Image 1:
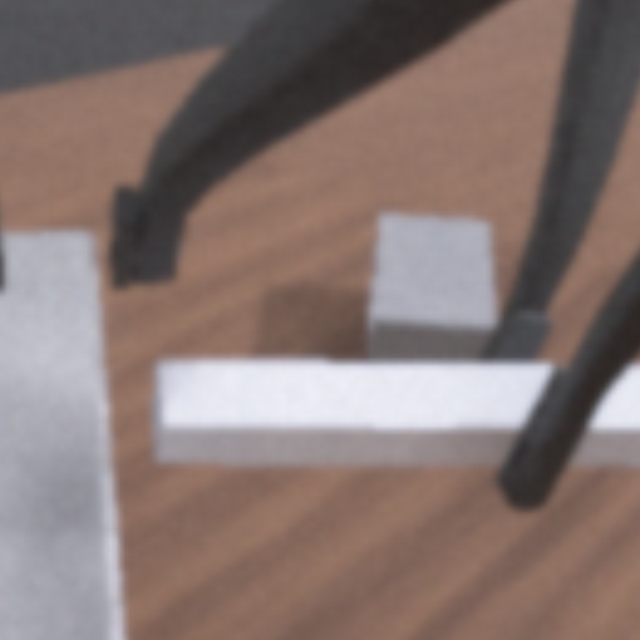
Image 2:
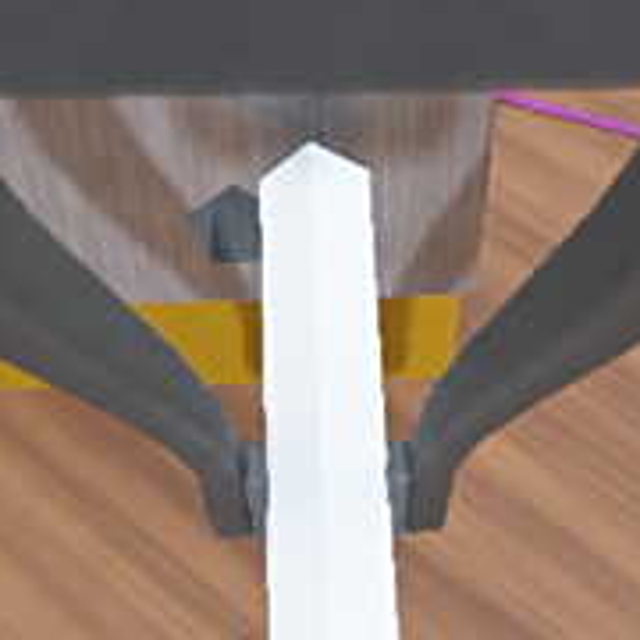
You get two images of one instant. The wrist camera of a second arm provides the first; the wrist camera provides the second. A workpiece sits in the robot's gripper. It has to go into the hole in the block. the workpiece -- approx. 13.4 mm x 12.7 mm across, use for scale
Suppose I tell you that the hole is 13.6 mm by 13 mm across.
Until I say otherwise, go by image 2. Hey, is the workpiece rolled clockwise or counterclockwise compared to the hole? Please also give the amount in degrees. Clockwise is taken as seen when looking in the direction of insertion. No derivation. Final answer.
counterclockwise, 5 degrees
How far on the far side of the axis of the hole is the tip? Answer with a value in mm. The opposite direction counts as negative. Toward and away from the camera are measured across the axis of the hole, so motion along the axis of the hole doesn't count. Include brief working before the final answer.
Image 2: tip at (316,189), hole at (237,228)
Image 1: tip at (157,407), hole at (106,536)
Let g be the gap along the axis, d the offset away from image 2's camera, and s the offset to the right in image 2
s ≈ 10.5 mm
In image 2 it looks -5.0 mm out along the axis: 0.66 g + 0.75 d - 0.03 s = -5.0
In image 1 it looks 6.9 mm out along the axis: 1.0 g - 0.01 d - 0.02 s = 6.9
Solving: g = 7.0 mm, d = -12.4 mm
Answer: -12.4
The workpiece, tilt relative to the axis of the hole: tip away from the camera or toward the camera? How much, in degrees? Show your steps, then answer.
Tip at (316,189)
50 mm back along its center line: (330,522)
If it were straight, that would be at (329,509)
The difference has a component of 12.6 px away from the camera
At about 5.56 px/mm, that's 12.6 / 5.56 = 2.3 mm
Its tail end leans asin(2.3 / 50) = 3° that way, so its tip points toward the camera
Answer: toward, 3 degrees
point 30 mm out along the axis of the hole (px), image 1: (344,528)
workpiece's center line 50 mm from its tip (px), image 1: (543,411)
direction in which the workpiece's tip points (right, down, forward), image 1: [-1.00, 0.00, -0.06]
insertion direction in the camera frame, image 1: [-1.00, 0.03, -0.03]
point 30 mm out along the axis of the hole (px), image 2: (237,397)
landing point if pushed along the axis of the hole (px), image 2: (314,151)
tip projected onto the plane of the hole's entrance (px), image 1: (102,409)
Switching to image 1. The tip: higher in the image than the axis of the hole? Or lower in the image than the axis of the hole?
higher
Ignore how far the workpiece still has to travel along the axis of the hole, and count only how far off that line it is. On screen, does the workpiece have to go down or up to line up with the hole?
Down
